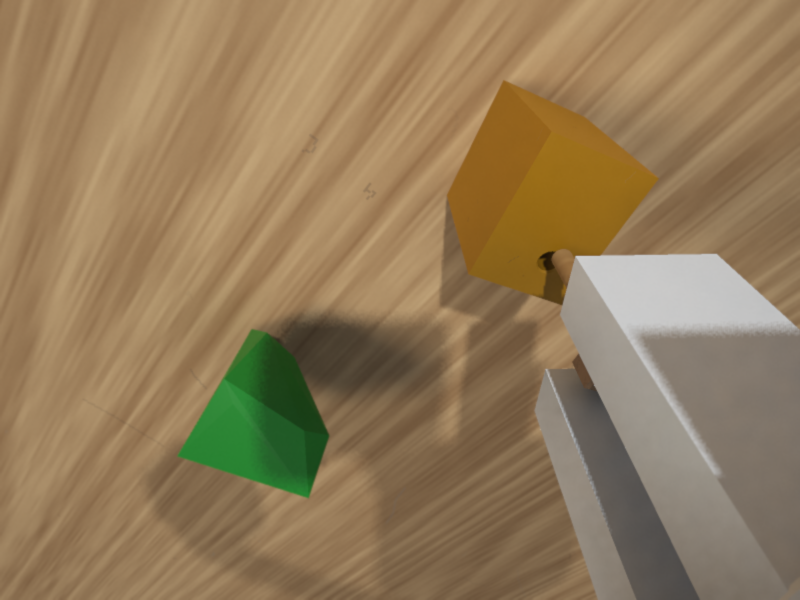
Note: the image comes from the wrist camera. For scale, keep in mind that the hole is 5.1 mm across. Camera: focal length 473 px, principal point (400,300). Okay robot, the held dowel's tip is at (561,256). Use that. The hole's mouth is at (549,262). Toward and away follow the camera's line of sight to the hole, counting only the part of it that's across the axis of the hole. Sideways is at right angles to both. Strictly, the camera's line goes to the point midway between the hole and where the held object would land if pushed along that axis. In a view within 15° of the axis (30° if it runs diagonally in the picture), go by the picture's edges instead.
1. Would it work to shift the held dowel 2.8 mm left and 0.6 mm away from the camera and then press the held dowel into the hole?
Yes. It's already straight, so go ahead.

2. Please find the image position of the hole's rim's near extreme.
(544,254)

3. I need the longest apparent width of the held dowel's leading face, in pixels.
21 px

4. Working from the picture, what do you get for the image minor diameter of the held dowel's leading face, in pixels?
16 px

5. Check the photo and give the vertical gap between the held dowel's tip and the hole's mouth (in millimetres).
1.1 mm

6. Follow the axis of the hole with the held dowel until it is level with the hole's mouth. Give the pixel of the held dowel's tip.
(559,254)

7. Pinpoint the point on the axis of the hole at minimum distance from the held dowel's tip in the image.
(550,265)
